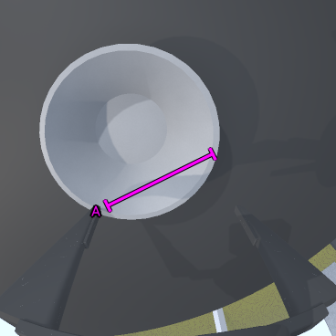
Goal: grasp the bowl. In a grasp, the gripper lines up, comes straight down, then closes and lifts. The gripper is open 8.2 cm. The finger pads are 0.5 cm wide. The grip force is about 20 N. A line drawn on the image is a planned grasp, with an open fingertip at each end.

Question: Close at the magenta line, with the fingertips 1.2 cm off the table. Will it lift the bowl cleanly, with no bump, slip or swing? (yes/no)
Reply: no
